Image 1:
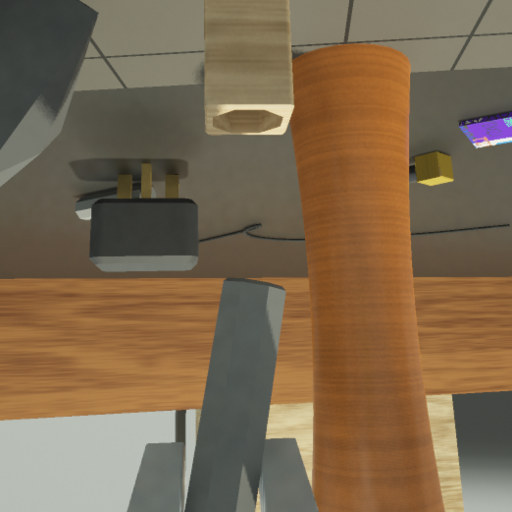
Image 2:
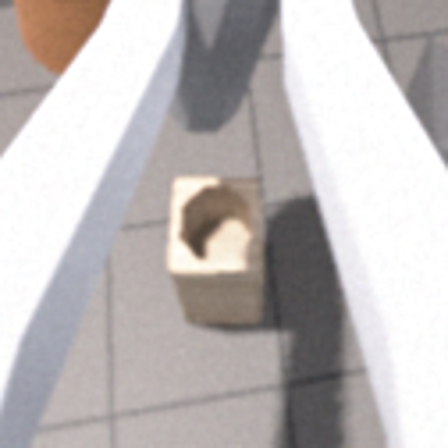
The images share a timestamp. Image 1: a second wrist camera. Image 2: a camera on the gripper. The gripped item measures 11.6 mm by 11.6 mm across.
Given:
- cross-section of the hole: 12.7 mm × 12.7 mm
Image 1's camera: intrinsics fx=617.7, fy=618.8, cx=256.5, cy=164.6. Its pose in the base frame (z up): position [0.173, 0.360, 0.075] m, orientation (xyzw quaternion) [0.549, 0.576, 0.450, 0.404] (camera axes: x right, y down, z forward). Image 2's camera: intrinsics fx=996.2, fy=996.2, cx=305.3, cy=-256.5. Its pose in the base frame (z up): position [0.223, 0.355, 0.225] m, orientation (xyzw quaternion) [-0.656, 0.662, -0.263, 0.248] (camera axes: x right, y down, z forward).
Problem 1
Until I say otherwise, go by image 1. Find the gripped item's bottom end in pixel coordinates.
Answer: [254, 283]

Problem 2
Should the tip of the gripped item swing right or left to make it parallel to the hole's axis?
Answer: Left

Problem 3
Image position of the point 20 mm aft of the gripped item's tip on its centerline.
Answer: [237, 395]

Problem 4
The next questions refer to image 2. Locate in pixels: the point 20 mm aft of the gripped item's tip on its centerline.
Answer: [218, 45]

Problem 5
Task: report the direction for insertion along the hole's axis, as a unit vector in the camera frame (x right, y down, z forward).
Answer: [-0.02, 0.67, 0.74]

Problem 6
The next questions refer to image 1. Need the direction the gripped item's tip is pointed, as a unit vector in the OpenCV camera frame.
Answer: [0.15, -0.94, 0.29]

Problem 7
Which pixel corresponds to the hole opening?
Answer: [247, 122]

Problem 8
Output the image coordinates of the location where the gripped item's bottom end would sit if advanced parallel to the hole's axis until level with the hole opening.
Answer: [250, 139]

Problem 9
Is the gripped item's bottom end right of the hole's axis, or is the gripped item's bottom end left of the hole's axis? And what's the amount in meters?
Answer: 0.0005 m right

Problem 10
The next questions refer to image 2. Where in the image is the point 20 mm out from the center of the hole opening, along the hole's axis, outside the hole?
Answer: [209, 183]

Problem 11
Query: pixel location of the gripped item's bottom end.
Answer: [201, 98]

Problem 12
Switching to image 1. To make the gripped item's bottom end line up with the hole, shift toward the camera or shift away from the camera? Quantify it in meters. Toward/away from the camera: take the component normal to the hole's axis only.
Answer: 0.0106 m toward

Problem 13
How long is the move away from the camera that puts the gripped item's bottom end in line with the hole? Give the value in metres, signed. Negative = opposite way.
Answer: -0.0106

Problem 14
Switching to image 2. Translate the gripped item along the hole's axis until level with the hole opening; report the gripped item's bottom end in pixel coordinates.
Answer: [211, 161]

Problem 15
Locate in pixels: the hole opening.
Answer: [215, 222]

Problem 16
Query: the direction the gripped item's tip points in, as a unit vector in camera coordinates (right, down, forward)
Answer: [-0.20, 0.65, 0.73]

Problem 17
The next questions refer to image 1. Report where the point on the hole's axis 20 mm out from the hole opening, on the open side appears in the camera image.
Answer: [250, 230]

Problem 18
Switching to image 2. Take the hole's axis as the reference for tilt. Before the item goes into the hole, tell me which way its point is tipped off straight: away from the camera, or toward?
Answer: Away
